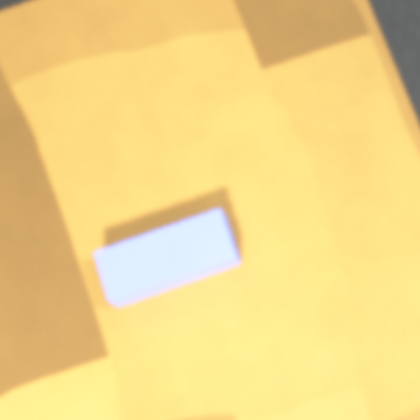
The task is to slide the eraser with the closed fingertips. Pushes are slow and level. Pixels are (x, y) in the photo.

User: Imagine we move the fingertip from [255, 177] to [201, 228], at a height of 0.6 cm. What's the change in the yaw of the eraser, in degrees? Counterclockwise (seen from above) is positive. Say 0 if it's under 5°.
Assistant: 0
